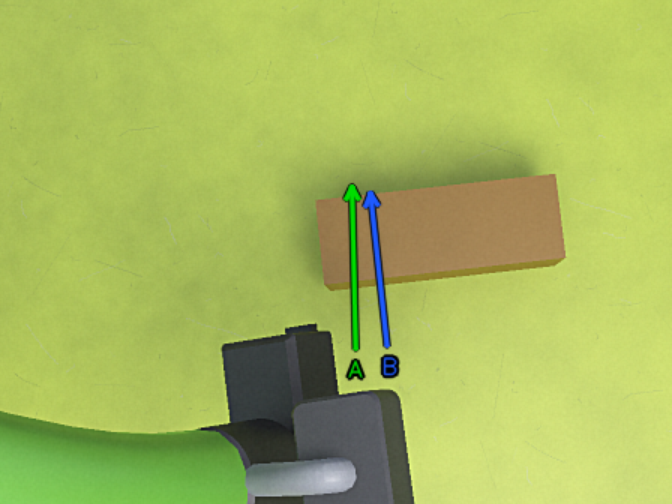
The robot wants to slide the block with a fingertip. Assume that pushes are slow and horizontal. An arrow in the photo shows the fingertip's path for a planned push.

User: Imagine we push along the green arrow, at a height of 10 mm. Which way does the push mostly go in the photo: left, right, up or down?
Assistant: up

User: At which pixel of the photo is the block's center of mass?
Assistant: (439, 234)

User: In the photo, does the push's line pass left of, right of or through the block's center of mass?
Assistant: Left of it

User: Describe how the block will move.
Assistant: It slides, and turns clockwise by about 45° (seen from above).
